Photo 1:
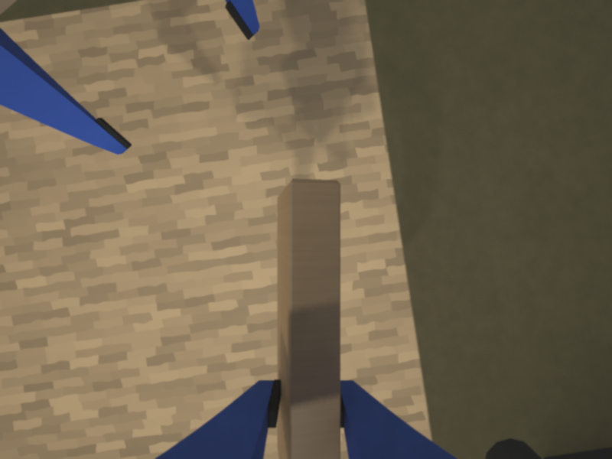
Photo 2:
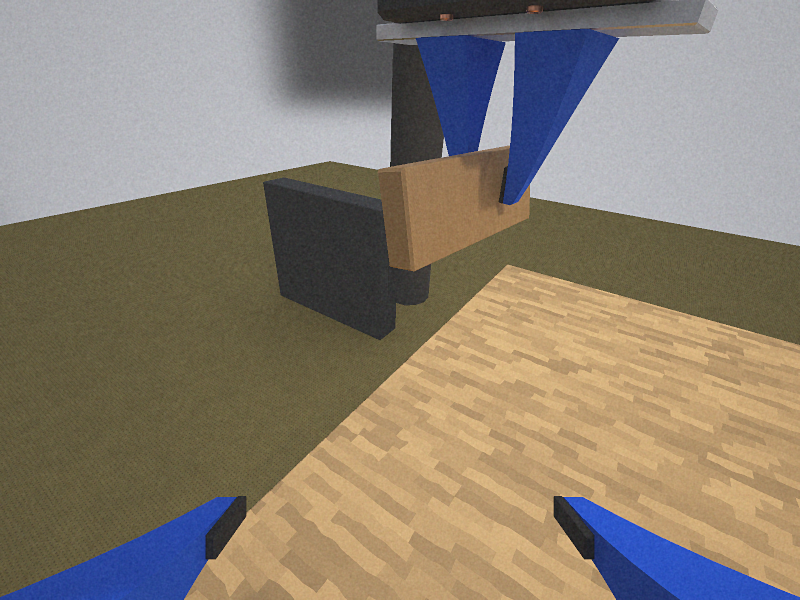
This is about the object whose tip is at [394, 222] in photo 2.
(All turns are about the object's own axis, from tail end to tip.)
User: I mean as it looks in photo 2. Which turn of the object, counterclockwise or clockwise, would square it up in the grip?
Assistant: clockwise
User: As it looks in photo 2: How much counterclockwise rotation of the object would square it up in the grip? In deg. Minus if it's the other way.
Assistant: -11
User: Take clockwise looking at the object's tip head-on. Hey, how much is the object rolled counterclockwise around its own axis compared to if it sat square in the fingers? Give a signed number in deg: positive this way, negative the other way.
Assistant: 11
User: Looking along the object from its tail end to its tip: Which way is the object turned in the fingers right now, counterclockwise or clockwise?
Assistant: clockwise
